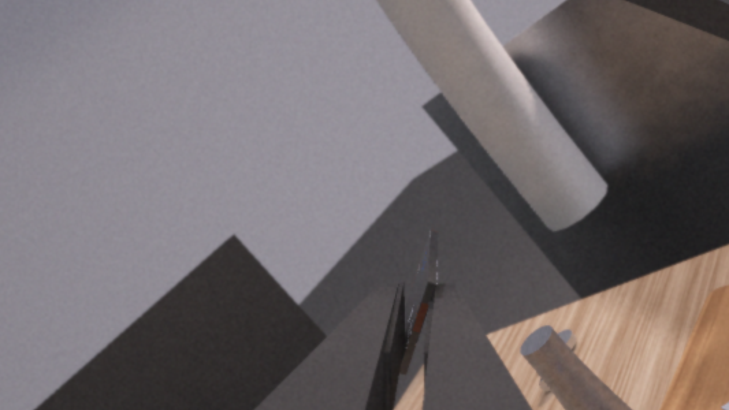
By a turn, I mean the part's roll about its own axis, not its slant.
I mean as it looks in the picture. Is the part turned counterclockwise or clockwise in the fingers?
Clockwise
